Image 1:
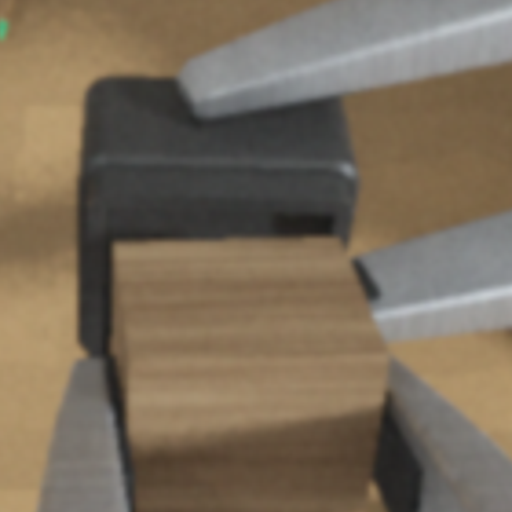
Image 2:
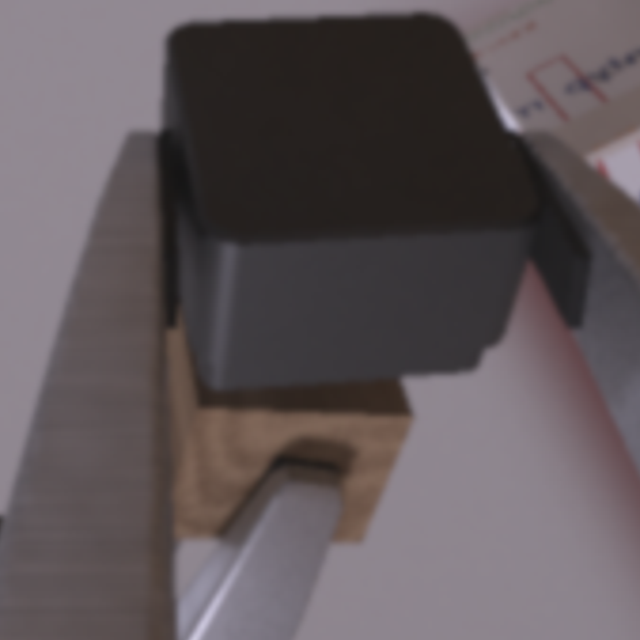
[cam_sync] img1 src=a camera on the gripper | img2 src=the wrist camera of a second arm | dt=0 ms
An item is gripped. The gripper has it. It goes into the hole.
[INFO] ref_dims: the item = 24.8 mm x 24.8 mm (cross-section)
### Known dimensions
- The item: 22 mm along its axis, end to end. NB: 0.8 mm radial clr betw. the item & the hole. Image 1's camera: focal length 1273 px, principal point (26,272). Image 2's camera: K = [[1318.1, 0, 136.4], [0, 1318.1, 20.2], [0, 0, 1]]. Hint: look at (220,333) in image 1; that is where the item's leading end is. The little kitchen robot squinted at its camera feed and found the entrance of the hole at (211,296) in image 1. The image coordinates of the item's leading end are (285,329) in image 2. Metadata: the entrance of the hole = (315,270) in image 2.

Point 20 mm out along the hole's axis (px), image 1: (217,417)
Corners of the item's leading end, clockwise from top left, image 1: (113,243), (339,237), (318,416), (111,421)
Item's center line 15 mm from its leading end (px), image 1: (240,414)
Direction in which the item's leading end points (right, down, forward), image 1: [-0.01, -0.52, 0.85]
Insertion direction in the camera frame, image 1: [0.07, -0.65, 0.76]
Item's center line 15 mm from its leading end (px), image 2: (256,416)
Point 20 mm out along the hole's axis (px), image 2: (297,381)
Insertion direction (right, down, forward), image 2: [0.03, -0.79, -0.61]
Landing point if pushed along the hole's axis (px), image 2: (293,275)
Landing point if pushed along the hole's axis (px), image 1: (217,280)

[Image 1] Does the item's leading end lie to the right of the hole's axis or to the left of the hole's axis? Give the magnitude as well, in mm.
0.8 mm right

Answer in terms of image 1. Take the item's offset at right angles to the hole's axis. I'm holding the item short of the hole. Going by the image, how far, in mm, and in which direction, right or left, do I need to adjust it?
0.8 mm, left

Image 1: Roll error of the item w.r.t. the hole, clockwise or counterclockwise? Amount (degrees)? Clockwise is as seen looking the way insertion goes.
0°

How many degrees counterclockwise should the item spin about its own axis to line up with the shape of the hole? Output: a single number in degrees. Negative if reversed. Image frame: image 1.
0

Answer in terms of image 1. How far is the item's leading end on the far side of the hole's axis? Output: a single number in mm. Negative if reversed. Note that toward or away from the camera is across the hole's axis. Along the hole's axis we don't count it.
-2.5

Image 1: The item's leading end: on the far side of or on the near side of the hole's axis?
Near side

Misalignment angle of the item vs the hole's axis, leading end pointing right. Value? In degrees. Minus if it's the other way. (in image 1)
-6

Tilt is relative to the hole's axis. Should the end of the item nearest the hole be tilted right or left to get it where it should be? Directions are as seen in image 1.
right

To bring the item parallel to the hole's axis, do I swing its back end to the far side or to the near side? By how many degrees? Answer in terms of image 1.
8° to the far side

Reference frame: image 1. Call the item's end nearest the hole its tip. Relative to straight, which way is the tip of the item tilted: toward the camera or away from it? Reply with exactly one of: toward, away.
away
